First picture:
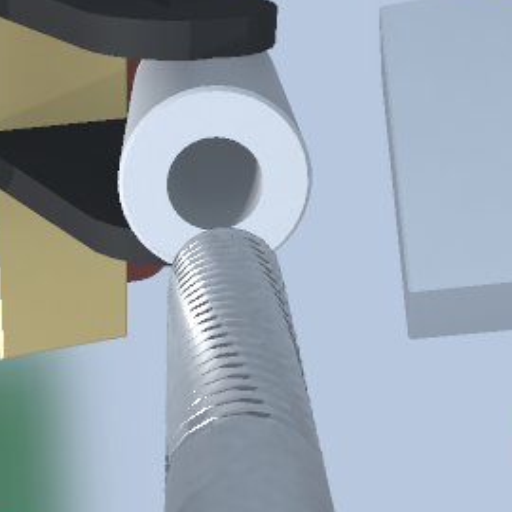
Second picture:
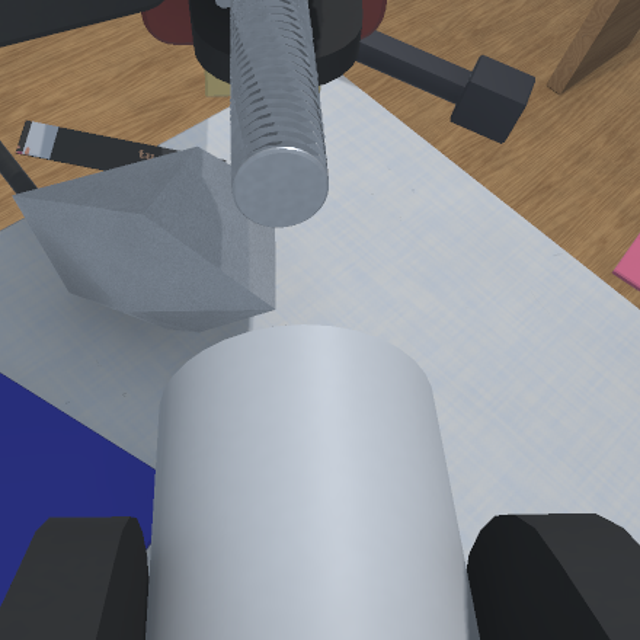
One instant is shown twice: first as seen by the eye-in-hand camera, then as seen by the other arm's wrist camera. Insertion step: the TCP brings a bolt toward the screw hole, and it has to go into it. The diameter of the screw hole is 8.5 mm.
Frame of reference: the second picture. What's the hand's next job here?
It's lined up and straight, so push it straight in.
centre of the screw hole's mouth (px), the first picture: (214, 184)
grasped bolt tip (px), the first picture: (224, 278)
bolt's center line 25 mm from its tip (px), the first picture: (243, 469)
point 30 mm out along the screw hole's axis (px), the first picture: (229, 326)
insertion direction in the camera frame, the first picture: [0.03, -0.46, 0.89]
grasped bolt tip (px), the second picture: (280, 191)
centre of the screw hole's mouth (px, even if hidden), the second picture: (294, 412)
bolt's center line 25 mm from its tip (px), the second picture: (270, 27)
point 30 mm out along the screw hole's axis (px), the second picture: (276, 131)
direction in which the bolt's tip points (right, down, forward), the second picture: [0.00, 0.80, -0.59]
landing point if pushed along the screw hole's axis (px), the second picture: (294, 412)
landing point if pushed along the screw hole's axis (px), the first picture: (214, 184)
